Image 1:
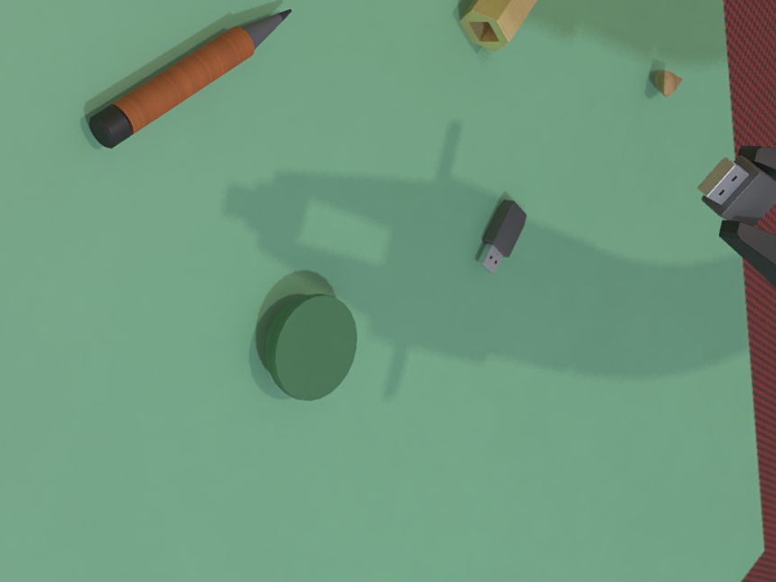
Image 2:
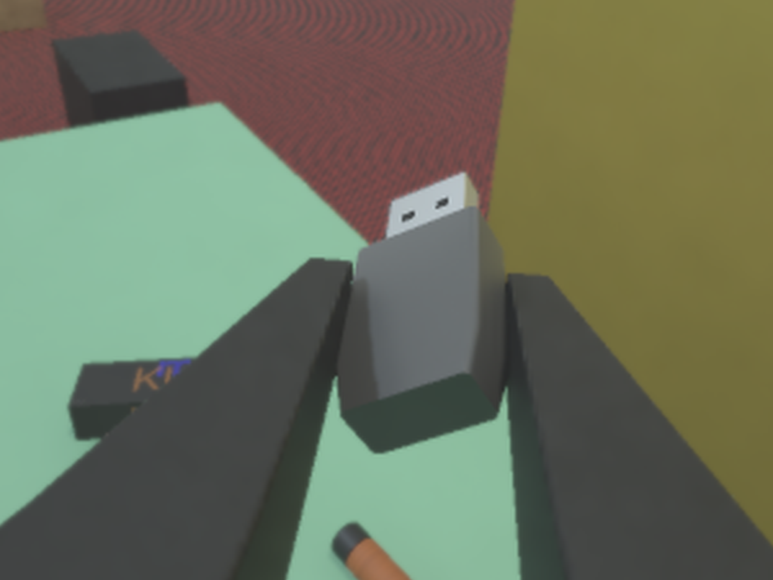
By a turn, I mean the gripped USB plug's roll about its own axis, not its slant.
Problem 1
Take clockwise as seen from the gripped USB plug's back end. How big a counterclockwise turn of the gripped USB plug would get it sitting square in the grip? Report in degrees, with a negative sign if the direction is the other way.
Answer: -31
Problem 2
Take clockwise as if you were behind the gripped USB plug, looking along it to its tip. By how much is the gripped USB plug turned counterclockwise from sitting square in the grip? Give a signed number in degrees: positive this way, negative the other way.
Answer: 31
